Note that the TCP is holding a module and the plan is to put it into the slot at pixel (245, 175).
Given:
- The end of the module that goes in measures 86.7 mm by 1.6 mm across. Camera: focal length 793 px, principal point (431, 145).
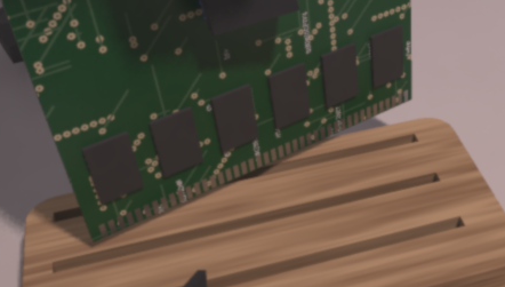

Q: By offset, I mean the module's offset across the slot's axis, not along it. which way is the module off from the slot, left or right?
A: right

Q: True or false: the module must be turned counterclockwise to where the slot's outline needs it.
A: False

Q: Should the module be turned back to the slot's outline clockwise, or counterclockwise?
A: clockwise
